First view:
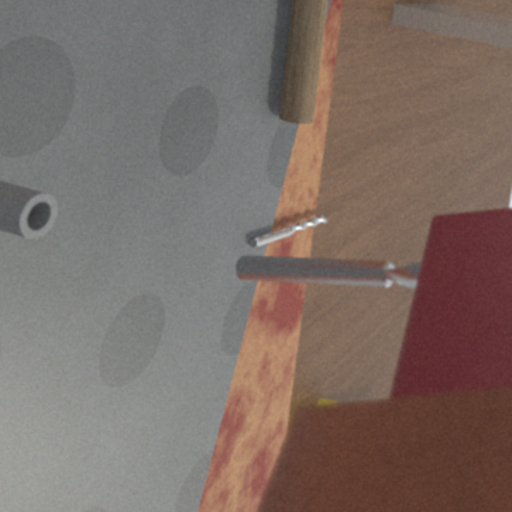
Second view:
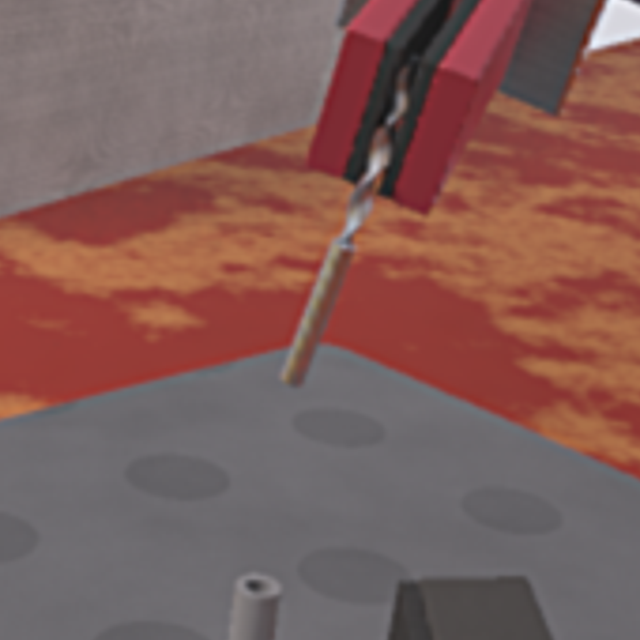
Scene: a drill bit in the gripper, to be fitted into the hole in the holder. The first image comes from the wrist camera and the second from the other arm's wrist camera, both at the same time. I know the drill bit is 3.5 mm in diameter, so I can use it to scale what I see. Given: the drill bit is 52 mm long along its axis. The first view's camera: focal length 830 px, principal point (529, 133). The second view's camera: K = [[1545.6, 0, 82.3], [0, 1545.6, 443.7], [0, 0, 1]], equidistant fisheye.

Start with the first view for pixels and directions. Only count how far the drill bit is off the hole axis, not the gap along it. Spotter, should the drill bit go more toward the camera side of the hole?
No

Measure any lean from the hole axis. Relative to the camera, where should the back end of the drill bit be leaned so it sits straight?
Away from the camera

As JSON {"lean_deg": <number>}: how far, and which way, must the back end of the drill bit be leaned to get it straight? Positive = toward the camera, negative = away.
{"lean_deg": -8}

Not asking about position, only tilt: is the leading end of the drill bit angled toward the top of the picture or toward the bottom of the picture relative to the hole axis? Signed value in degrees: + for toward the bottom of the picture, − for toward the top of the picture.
+11

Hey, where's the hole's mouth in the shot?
(39, 216)

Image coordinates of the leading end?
(241, 267)

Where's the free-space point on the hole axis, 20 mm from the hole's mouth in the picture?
(153, 247)

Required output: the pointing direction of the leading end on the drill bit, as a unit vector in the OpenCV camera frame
[-0.96, 0.01, 0.28]

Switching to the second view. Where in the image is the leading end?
(291, 382)

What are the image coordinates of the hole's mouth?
(258, 586)

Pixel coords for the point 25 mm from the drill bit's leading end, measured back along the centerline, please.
(349, 231)

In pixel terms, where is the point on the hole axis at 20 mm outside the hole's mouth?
(273, 471)

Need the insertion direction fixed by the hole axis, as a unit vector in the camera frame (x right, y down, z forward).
[-0.06, 0.91, 0.41]

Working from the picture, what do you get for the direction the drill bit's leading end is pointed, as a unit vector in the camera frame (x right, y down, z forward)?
[-0.28, 0.83, 0.48]

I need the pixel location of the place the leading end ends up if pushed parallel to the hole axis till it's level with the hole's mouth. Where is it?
(264, 586)

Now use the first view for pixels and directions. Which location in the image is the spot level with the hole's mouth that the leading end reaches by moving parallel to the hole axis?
(37, 211)
